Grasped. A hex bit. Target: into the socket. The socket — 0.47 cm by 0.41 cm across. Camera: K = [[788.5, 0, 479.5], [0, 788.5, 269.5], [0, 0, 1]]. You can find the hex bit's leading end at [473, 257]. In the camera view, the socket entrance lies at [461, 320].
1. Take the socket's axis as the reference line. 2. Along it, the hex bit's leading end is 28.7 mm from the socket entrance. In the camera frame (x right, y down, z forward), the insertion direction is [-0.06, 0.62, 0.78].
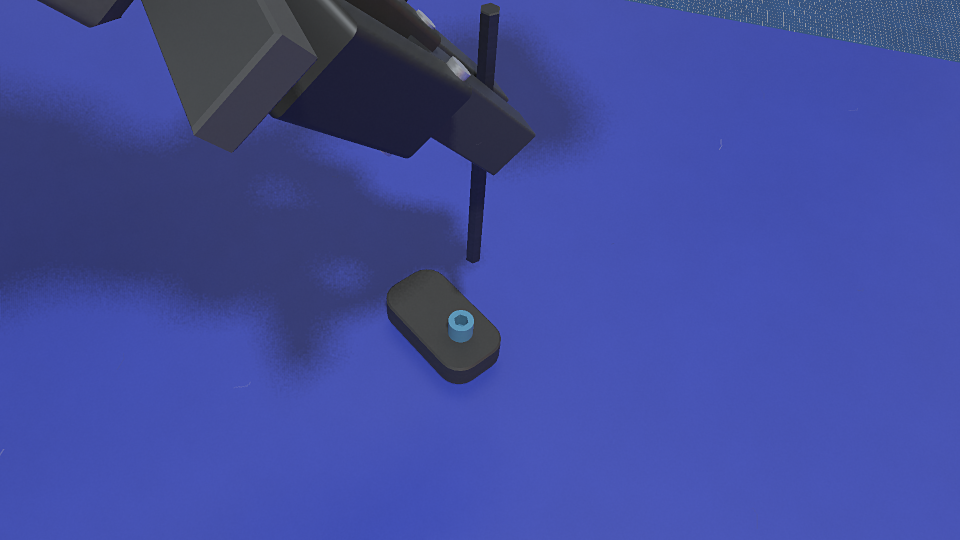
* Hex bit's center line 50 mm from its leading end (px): [481, 129]
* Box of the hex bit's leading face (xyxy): [466, 252, 480, 263]
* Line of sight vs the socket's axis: 35°
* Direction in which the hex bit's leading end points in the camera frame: [-0.05, 0.59, 0.80]
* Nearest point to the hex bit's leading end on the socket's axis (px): [465, 263]
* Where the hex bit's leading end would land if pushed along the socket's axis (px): [468, 315]
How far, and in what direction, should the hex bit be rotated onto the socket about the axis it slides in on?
15 degrees counterclockwise
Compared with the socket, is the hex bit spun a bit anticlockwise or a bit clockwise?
clockwise
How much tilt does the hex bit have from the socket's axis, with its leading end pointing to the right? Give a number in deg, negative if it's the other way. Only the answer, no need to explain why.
1
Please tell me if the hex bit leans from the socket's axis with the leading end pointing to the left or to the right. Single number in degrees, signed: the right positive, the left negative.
1
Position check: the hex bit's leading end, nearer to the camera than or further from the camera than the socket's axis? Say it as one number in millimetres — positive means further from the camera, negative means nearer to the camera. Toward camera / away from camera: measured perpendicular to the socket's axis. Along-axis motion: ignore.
2.2
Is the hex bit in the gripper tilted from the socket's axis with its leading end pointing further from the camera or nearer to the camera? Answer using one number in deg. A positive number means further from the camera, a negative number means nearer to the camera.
2
